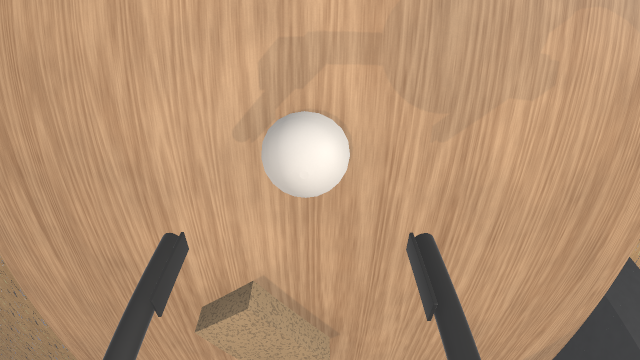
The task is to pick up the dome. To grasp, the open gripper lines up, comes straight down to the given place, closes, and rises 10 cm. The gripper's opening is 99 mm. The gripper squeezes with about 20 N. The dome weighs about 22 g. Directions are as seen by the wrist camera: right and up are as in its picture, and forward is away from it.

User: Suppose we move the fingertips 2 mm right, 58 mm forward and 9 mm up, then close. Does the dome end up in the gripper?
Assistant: No

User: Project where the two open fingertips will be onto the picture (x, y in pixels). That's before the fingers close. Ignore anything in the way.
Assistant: [226, 209] and [387, 208]

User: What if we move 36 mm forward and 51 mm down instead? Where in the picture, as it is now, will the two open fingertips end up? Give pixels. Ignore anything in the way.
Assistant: [216, 313] and [387, 314]

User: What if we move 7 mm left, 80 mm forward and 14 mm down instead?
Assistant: [222, 239] and [366, 239]

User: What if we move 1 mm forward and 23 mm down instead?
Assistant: [191, 288] and [404, 289]

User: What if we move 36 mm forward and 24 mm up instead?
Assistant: [210, 186] and [391, 185]
